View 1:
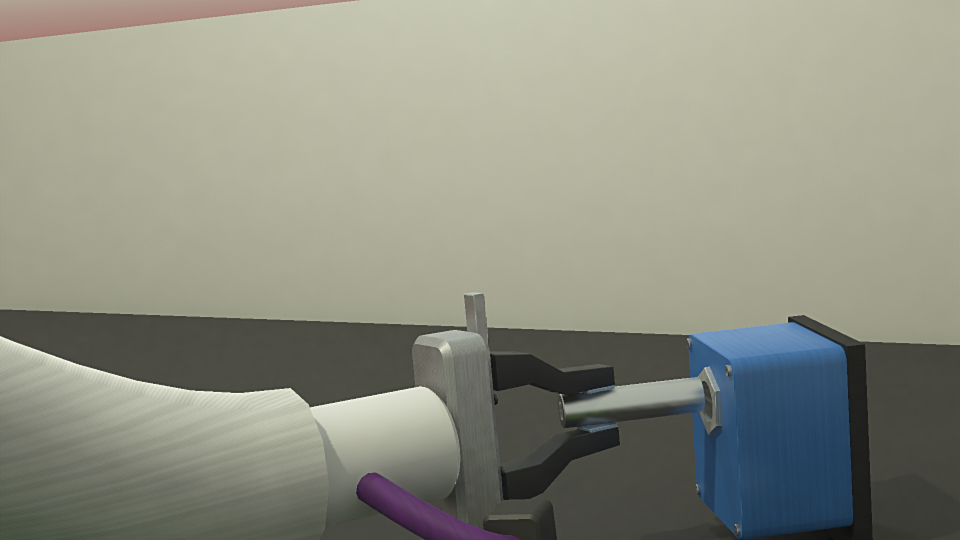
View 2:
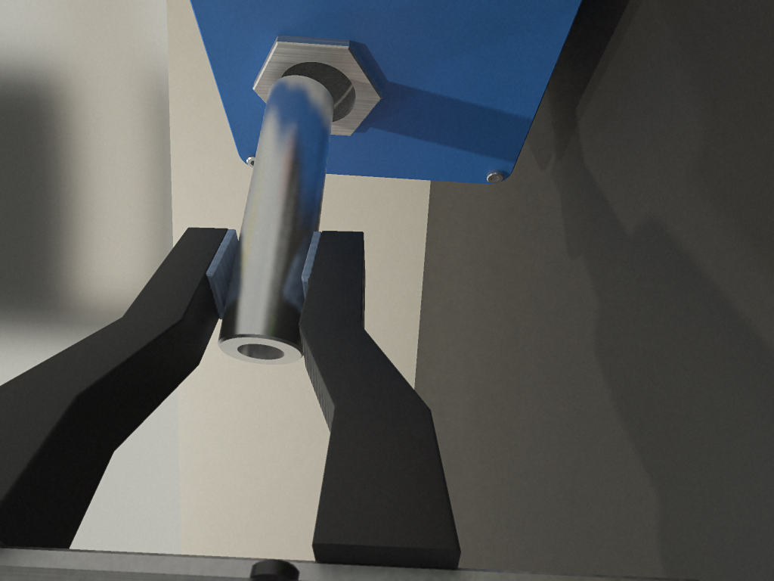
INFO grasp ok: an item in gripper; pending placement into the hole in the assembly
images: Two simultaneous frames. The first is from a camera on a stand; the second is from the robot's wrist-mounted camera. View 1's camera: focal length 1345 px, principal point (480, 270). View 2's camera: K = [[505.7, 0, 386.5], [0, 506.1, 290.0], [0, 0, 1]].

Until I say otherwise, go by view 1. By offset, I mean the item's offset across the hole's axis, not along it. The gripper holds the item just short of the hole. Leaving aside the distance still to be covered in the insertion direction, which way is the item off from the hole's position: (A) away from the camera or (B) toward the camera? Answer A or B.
B
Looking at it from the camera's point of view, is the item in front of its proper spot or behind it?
front
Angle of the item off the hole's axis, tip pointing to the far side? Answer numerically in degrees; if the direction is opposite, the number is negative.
0
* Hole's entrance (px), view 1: (706, 401)
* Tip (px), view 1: (699, 394)
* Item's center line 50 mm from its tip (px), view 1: (602, 405)
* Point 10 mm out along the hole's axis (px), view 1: (687, 403)
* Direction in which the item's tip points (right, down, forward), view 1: [0.99, -0.10, 0.12]
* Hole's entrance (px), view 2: (317, 94)
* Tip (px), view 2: (301, 102)
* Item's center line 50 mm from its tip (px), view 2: (275, 263)
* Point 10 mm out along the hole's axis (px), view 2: (313, 121)
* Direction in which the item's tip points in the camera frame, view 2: [0.04, -0.89, 0.45]
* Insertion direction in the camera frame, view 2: [0.04, -0.89, 0.45]
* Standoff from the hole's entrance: 3 mm
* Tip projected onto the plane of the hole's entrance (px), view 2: (302, 93)
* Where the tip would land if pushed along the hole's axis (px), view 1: (705, 393)
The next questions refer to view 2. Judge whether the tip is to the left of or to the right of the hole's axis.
Left
